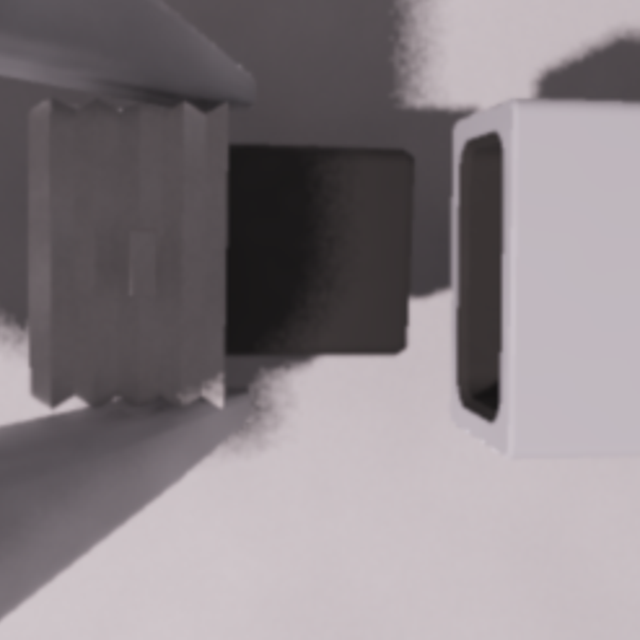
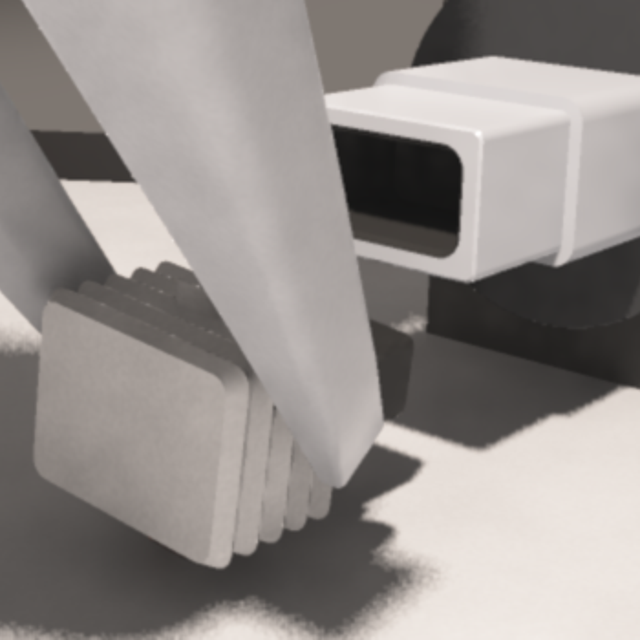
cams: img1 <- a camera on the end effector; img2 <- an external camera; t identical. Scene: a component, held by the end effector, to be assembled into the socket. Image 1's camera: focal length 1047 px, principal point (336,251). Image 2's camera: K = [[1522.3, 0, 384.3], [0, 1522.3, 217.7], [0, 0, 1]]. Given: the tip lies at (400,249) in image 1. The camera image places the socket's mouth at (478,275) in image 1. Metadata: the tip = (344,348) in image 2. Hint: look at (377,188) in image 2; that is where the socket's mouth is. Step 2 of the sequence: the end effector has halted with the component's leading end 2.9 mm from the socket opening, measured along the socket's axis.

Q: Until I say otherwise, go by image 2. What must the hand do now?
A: Turn the component 6° anticlockwise, as seen from its back end. Shift the component 20.3 mm toward the top of the picture and 12.0 mm toward the viewer. Then guide it straight in.
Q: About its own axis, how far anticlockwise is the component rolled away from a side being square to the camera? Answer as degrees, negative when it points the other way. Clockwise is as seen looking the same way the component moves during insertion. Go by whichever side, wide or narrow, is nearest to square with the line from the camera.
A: -35
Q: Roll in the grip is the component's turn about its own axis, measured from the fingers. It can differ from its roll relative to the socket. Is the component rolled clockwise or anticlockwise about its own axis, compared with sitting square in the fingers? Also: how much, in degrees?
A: 5° clockwise
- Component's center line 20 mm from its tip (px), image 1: (238,247)
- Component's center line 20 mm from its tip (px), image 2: (250,382)
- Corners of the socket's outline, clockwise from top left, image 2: (305,125), (458,153), (452,254), (302,220)
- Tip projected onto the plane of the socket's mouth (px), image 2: (356,343)
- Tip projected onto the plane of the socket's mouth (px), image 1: (423,249)
